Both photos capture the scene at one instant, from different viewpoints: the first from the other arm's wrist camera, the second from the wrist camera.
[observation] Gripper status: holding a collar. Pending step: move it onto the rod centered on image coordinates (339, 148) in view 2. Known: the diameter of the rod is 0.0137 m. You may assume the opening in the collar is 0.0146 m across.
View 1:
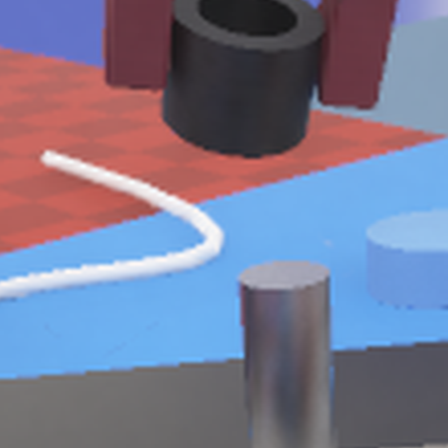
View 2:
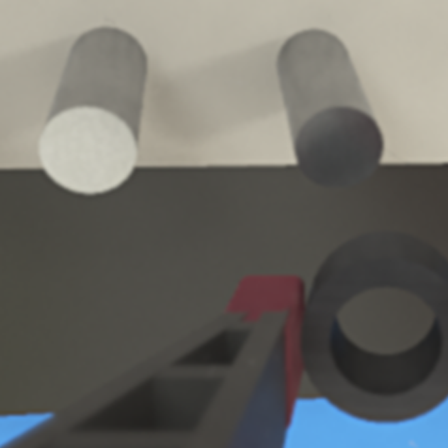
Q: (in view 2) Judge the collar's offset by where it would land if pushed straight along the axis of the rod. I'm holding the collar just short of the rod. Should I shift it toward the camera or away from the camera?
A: I should shift it toward the camera.

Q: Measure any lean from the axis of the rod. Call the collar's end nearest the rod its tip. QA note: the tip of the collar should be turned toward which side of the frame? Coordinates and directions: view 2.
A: Left

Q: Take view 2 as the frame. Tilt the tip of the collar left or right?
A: Left

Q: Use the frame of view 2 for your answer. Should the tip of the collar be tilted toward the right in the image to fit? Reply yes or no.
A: no

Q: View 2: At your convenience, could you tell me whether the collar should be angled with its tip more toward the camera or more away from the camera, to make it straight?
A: Toward

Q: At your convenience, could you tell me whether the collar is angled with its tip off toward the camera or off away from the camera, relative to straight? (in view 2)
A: Away

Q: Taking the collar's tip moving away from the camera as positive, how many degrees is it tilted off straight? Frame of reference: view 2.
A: 18°
